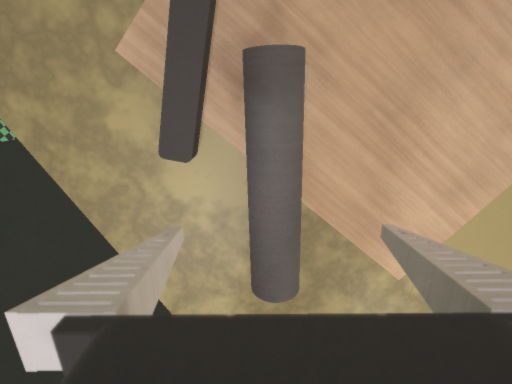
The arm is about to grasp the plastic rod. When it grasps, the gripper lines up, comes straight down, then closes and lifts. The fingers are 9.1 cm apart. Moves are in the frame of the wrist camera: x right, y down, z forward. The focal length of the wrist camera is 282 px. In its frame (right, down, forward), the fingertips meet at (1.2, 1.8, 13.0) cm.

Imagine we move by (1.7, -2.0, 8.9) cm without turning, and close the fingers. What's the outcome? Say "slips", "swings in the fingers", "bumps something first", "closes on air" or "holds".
holds

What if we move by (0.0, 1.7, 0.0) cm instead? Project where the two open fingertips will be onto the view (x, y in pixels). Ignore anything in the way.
(183, 269) and (381, 267)

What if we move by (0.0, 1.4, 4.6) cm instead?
(202, 244) and (348, 242)

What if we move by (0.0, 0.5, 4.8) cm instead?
(202, 229) and (347, 227)

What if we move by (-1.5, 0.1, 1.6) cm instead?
(161, 231) and (337, 229)

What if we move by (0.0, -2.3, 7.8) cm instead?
(210, 186) and (334, 184)

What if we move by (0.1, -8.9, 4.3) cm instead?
(203, 77) and (352, 75)

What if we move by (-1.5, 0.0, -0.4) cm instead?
(146, 234) and (350, 232)
